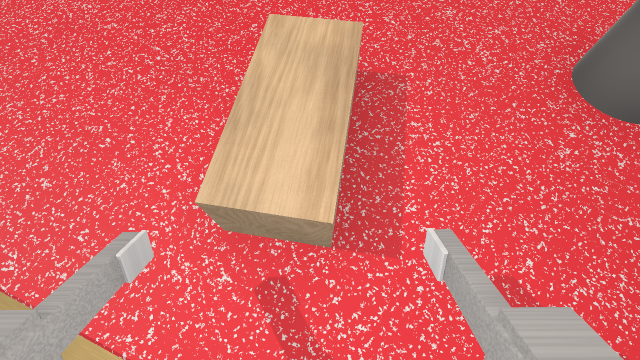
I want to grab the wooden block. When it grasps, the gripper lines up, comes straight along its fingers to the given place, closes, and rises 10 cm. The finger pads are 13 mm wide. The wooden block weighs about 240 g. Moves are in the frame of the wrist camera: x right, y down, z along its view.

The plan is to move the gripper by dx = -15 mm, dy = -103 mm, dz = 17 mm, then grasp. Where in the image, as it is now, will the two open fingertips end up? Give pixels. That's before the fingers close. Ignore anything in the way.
[140, 12] and [377, 8]

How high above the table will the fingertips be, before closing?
83 mm

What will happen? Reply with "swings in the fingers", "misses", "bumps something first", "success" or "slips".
misses
